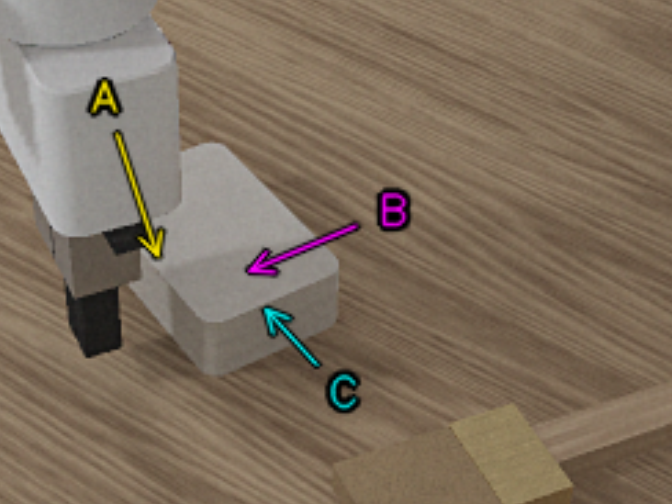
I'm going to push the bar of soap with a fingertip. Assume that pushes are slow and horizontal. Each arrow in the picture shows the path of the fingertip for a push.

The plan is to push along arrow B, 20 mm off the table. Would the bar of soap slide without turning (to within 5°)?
No.
